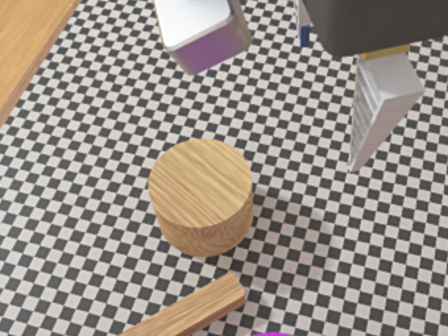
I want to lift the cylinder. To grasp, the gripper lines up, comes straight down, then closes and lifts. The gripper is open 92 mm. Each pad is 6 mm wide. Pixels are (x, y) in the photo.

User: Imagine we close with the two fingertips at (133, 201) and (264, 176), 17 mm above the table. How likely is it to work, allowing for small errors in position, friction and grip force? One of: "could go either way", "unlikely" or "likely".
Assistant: likely
